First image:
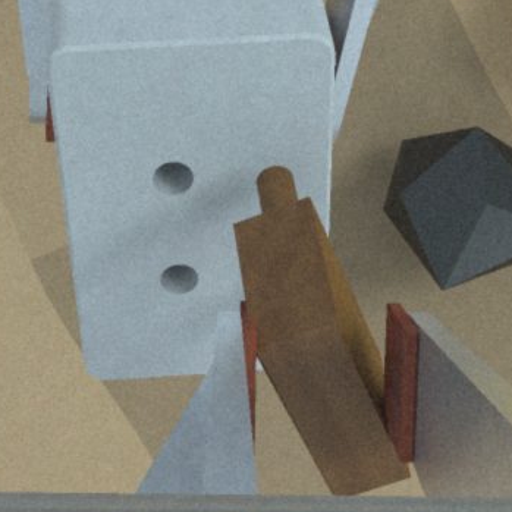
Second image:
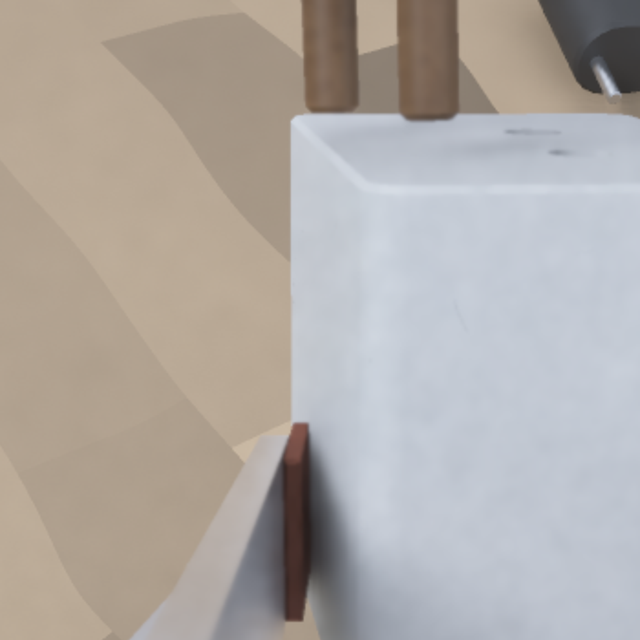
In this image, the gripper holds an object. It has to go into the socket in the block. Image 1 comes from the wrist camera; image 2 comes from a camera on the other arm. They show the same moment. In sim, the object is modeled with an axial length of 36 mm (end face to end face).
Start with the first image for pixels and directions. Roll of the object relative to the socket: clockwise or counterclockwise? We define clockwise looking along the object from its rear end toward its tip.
Counterclockwise
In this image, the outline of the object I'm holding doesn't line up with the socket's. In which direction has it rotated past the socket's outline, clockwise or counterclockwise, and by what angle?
Counterclockwise, 20°.
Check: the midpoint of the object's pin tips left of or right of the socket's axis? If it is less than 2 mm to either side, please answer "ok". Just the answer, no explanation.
Right
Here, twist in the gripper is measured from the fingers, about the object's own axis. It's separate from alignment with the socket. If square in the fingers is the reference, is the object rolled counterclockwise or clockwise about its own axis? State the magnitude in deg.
Counterclockwise, 22°
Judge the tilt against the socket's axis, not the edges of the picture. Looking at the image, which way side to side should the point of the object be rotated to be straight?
Right
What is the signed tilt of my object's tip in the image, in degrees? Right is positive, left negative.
-2°
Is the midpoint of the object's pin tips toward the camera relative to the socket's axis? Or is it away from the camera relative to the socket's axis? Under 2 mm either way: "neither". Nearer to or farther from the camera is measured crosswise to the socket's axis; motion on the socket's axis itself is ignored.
neither
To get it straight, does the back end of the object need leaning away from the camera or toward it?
Toward the camera
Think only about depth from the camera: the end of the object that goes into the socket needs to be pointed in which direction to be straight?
Away from the camera
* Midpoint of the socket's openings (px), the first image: (176, 230)
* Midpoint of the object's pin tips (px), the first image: (295, 224)
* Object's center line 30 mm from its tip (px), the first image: (329, 382)
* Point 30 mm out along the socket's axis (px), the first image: (186, 381)
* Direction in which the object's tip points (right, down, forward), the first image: [-0.11, -0.70, 0.70]
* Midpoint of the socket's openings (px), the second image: (555, 142)
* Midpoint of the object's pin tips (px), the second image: (378, 115)
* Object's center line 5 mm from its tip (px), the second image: (376, 56)
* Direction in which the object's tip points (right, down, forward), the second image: [0.03, 0.96, 0.27]
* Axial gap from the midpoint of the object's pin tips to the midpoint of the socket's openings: 3 mm
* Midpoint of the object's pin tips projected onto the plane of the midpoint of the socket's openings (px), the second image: (378, 145)
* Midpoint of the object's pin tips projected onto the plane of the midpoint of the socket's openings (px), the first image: (294, 213)
